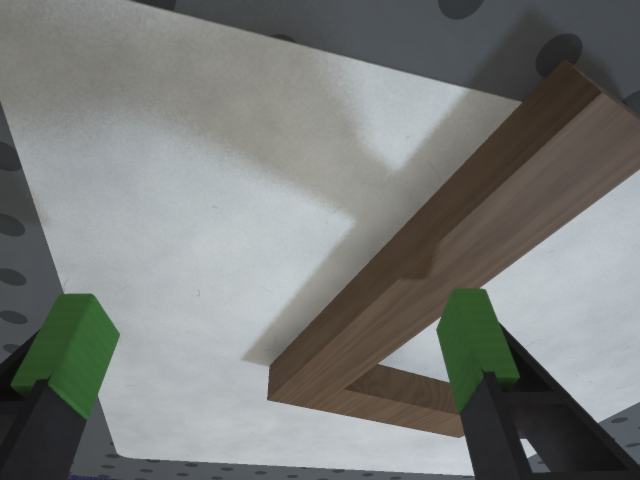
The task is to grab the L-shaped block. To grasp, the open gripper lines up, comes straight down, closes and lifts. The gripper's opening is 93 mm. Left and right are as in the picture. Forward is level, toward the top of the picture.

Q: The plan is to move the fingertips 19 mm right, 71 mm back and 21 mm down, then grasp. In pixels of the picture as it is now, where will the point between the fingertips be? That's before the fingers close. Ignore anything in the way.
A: (335, 364)

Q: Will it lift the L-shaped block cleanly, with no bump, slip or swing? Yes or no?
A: Yes

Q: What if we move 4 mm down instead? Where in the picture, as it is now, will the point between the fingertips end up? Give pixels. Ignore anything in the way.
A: (278, 301)

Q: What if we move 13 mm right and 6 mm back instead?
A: (323, 323)

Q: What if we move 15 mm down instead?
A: (279, 272)

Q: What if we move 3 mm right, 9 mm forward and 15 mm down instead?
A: (289, 250)

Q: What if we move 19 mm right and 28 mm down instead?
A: (339, 241)

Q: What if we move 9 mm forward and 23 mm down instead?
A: (279, 231)

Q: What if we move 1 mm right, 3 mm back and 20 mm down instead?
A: (285, 264)
